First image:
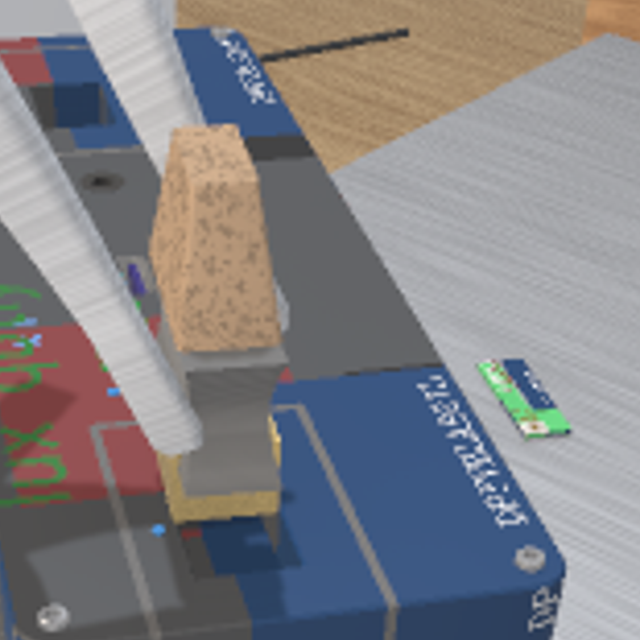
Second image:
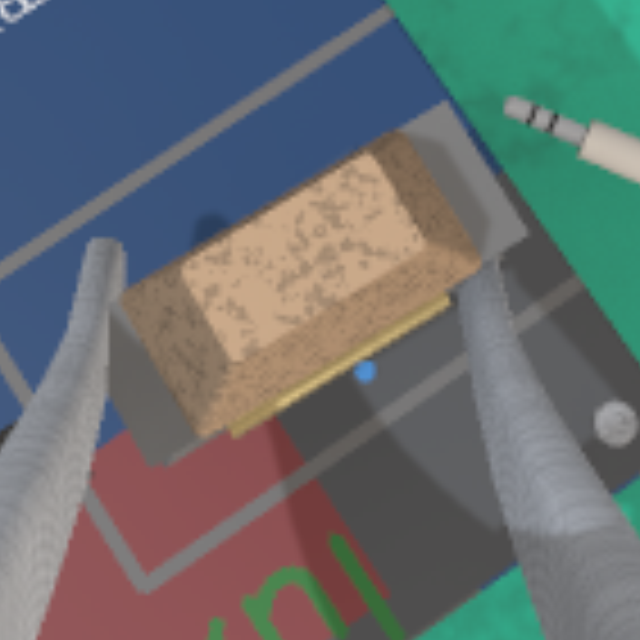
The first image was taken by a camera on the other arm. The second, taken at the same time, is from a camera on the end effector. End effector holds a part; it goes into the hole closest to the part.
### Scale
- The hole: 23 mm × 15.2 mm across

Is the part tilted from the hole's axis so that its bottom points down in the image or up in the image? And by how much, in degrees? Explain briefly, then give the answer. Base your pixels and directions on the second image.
Bottom at [299, 307]
30 mm back along its center line: [301, 277]
If it were straight, that would be at [298, 277]
The difference has a component of 0.2 px down in the image
At about 12.71 px/mm, that's 0.2 / 12.71 = 0.0 mm
Its rear end leans asin(0.0 / 30) = 0° that way
Final answer: 0°

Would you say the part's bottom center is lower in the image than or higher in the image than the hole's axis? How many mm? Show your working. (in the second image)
Bottom at [299, 307], hole at [303, 277]
Gap along the axis ≈ 7.3 mm
Pushed straight in, it lands at [300, 313]
Its miss has a component of 35.4 px down in the image
Scale that way ≈ 10.32 px/mm
Offset = 35.4 / 10.32 = 3.4 mm
Final answer: 3.4 mm lower

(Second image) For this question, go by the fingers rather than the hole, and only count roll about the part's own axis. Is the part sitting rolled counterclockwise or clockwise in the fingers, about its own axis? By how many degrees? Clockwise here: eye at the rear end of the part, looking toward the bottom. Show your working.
Across its bottom, its midline runs from [202, 366] to [395, 248]
Square in the fingers, that would run from [186, 307] to [412, 307]
So it's rolled about 31° counterclockwise
Final answer: 31° counterclockwise
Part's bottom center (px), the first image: [211, 473]
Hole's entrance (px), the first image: [232, 523]
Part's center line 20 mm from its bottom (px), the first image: [212, 346]
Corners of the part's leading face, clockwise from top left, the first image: [153, 435], [246, 428], [274, 513], [174, 522]
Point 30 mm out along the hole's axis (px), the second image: [302, 243]
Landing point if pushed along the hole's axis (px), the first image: [211, 516]

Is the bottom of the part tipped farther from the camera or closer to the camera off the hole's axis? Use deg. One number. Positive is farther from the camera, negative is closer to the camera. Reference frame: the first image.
0
